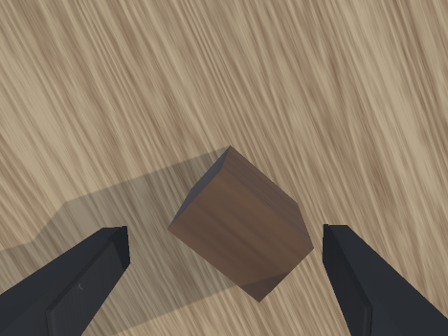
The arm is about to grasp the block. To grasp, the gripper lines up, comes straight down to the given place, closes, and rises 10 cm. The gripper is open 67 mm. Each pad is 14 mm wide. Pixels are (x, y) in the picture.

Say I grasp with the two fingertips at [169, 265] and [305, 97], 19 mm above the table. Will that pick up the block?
Yes
